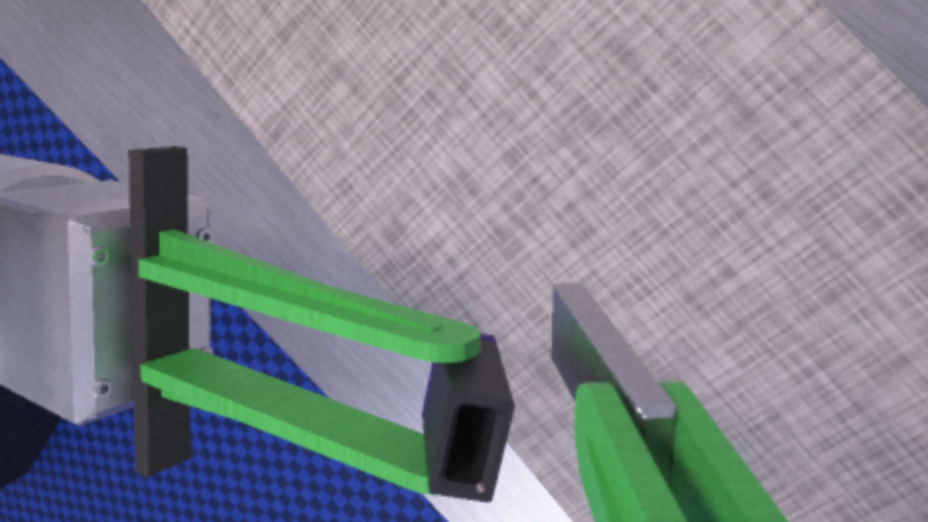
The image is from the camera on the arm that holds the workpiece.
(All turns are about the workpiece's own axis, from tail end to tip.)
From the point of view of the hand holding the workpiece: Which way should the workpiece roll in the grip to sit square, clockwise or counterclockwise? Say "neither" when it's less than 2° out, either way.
neither
